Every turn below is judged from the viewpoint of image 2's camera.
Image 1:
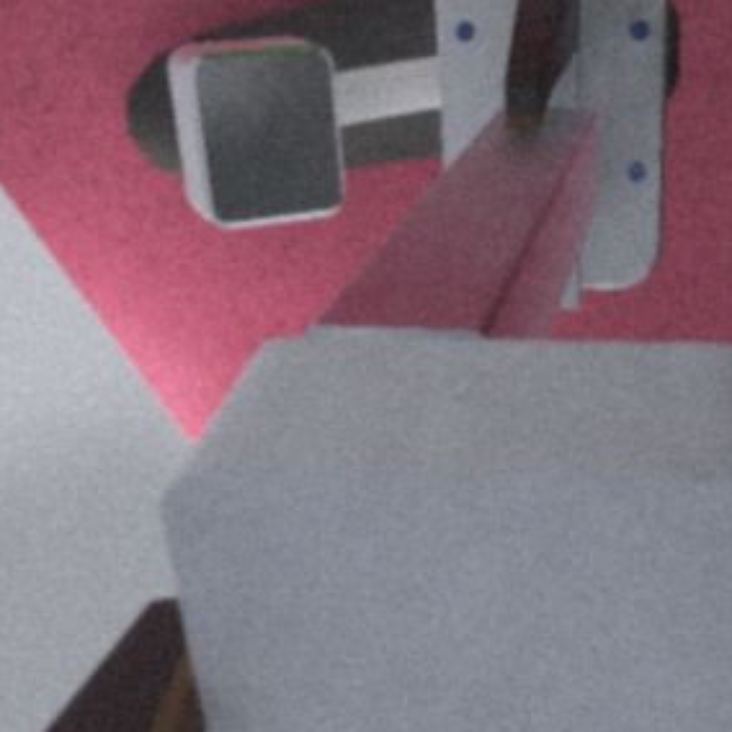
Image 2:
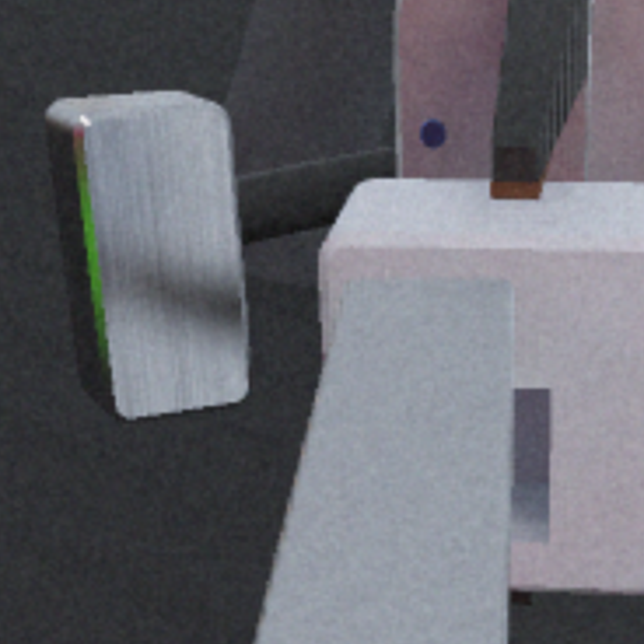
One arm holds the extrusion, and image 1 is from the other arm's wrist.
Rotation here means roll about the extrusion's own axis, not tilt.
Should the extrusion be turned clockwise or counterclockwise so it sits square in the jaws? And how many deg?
0°
